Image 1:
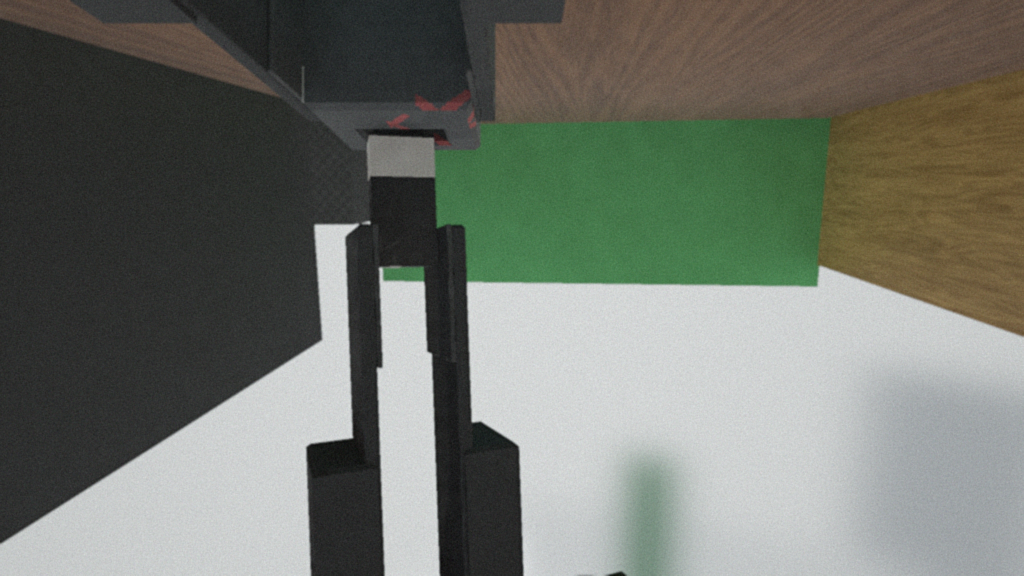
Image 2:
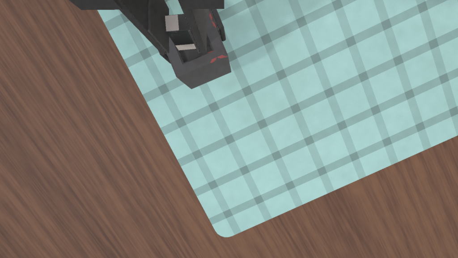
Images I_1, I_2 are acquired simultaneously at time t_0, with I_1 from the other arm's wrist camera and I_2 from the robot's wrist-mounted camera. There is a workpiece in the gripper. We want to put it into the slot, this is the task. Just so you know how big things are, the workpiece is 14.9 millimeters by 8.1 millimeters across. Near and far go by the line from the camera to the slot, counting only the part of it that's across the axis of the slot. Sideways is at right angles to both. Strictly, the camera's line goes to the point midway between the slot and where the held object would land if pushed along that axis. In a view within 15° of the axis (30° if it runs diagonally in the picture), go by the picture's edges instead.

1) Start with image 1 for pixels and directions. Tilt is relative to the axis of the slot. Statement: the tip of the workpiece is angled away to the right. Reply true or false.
false
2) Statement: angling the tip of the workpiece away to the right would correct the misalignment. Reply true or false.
true
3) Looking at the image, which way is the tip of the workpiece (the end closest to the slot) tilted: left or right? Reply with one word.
left
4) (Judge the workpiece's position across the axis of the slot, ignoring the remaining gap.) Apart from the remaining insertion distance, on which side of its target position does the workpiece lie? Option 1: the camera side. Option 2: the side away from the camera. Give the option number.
1
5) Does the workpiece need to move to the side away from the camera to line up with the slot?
Yes
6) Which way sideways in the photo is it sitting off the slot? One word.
left
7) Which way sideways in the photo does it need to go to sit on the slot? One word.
right
